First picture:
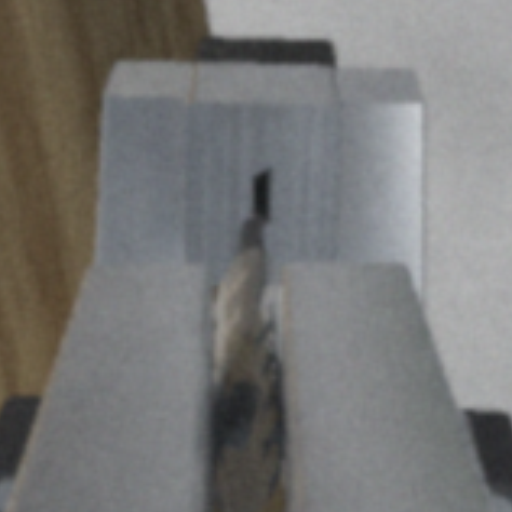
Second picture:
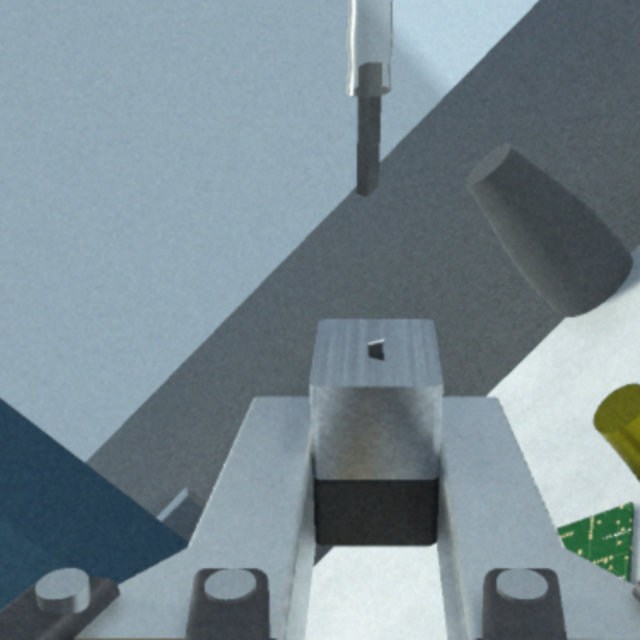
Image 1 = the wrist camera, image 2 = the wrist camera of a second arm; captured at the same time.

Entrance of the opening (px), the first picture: (261, 196)
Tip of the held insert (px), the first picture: (246, 240)
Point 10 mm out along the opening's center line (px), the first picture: (259, 235)
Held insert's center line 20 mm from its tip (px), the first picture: (247, 339)
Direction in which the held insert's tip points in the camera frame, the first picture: [0.00, -0.36, 0.93]
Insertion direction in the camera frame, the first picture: [0.03, -0.36, 0.93]
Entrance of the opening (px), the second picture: (376, 349)
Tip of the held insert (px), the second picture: (366, 190)
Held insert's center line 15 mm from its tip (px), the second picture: (369, 65)
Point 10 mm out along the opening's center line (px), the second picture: (376, 277)
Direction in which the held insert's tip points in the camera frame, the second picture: [-0.03, 0.91, 0.41]
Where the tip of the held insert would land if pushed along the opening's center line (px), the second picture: (367, 337)
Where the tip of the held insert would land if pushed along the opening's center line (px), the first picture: (251, 162)

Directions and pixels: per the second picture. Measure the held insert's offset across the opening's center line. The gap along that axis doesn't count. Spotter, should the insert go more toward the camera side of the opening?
Yes

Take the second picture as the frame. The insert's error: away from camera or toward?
Away from the camera.

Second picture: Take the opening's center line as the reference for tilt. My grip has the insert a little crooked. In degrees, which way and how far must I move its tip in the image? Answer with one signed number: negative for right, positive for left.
-2°

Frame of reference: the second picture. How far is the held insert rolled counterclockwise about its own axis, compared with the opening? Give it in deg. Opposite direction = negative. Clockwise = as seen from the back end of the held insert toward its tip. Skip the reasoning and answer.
-13

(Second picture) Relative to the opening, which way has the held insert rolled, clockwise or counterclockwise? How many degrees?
13 deg clockwise

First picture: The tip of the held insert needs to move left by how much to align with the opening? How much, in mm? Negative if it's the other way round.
-1.2

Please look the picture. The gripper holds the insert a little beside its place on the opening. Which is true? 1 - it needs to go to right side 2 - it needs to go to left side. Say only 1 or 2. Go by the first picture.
1
